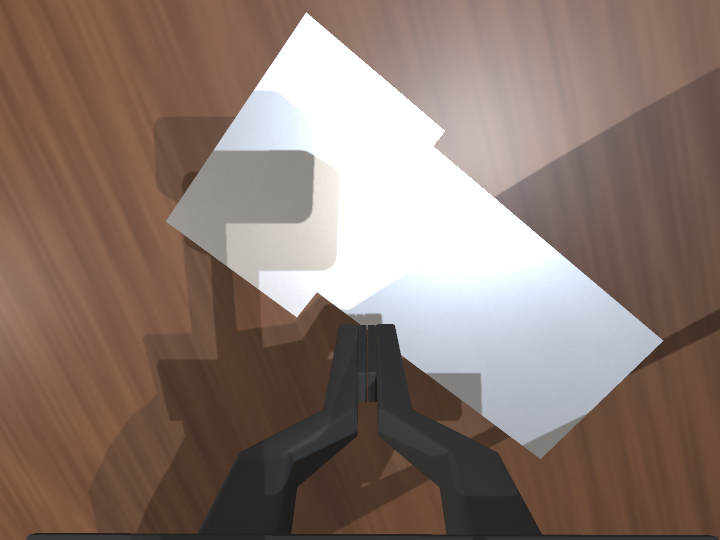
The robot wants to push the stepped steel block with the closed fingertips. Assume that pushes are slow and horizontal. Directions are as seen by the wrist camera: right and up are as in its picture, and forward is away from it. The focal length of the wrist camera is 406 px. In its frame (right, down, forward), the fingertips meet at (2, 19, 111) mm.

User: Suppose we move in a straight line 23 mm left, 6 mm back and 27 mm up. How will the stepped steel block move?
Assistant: It slides, and turns clockwise by about 15° (seen from above).
